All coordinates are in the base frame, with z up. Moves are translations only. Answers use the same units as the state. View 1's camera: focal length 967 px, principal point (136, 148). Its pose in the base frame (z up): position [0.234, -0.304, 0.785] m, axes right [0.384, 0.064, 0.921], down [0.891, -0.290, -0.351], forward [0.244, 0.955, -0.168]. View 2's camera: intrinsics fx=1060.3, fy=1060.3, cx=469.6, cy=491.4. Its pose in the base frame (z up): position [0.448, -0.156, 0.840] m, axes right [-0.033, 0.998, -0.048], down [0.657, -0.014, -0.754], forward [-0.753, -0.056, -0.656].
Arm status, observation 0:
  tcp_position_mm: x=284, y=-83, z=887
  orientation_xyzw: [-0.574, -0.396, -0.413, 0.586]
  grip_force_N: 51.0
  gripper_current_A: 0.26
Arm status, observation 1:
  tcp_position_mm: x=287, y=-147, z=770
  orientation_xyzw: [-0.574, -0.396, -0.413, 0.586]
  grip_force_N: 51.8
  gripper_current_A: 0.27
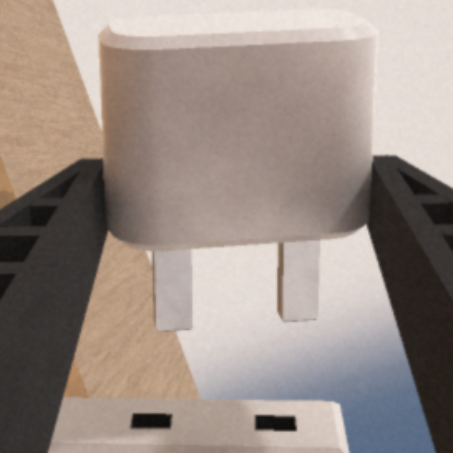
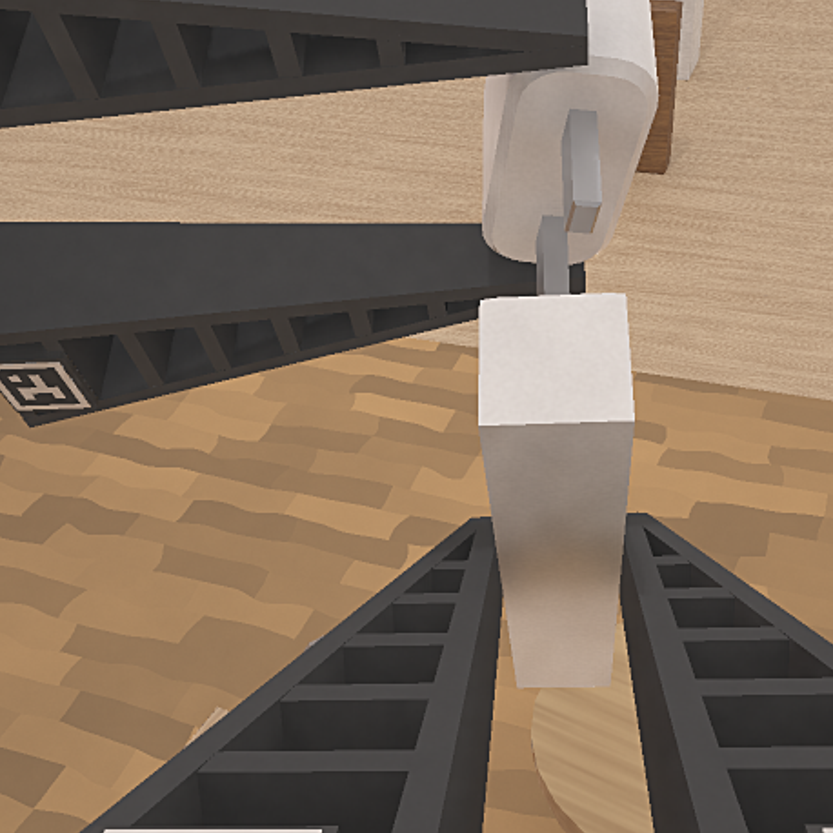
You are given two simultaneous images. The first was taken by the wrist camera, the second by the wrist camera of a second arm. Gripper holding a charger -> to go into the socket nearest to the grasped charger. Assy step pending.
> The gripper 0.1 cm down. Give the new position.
x=287, y=-147, z=769

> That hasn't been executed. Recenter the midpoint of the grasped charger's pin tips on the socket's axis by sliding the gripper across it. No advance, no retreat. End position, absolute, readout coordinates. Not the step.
x=286, y=-149, z=766

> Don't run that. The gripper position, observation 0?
x=284, y=-83, z=887

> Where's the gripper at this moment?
x=287, y=-147, z=770
